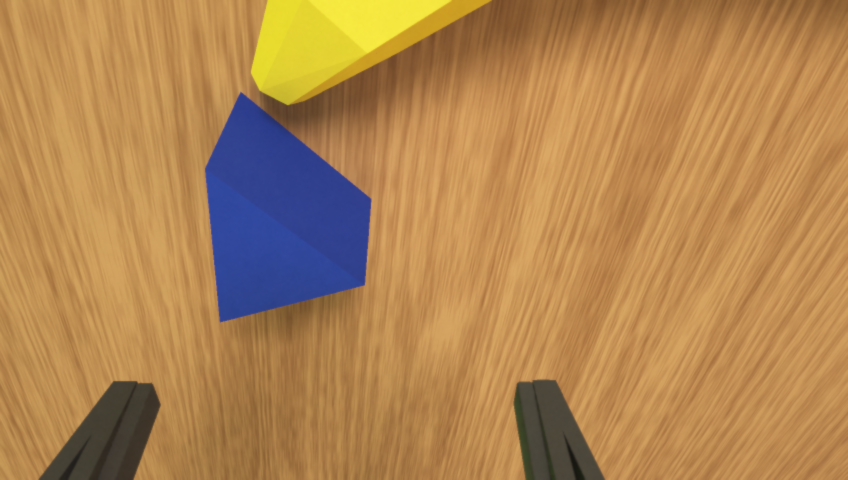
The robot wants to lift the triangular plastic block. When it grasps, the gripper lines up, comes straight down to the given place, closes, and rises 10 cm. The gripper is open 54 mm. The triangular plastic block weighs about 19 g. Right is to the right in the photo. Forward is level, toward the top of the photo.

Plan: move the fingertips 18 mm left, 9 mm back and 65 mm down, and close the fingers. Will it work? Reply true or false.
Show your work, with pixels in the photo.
Open fingertips: [175, 196] and [402, 198]
Their height above the table: 8 mm
Way in: clear.
The fingers overlap it by 25 mm from their tips.
Width at the pads: 27 mm
Once gripped, the pads press on it about 25° from head-on.
Weight: about 19 g
Center of mass: [277, 217], 4 mm horizontally from the middle of where it's gripped
The pads can hold that.
Answer: true

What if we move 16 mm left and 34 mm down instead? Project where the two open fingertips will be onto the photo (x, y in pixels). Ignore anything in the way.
[130, 250] and [411, 251]

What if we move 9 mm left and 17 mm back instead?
[128, 457] and [451, 455]

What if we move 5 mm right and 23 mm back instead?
[221, 475] and [532, 473]

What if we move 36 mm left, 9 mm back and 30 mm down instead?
[31, 301] and [308, 301]

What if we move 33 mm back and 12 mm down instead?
[217, 451] and [489, 449]
